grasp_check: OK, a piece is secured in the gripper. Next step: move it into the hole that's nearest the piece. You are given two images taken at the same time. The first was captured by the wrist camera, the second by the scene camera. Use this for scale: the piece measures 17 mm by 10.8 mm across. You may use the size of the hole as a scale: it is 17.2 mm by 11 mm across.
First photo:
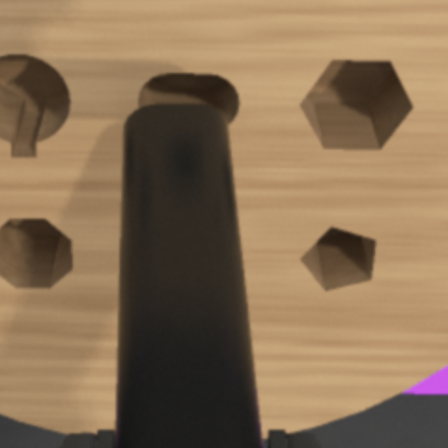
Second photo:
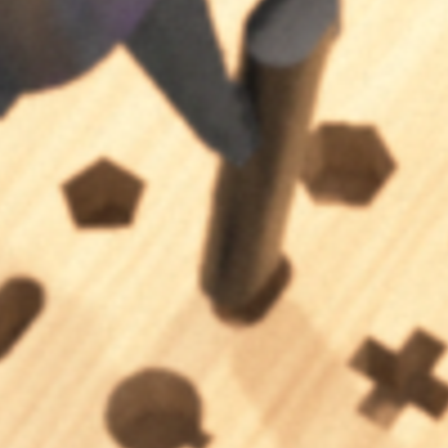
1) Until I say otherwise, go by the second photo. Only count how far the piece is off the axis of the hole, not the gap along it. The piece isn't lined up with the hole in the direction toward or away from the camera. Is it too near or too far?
Too near
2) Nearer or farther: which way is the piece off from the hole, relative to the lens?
Nearer
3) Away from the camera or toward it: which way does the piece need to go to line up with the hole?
away
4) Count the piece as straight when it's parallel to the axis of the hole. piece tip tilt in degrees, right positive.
-7
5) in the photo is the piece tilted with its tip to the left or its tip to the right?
left
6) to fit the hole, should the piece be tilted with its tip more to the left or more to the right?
right
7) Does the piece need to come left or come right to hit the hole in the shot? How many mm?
Right, 1.7 mm
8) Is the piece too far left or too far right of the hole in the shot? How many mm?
Left, 1.7 mm
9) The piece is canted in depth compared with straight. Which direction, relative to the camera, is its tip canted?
Away from the camera
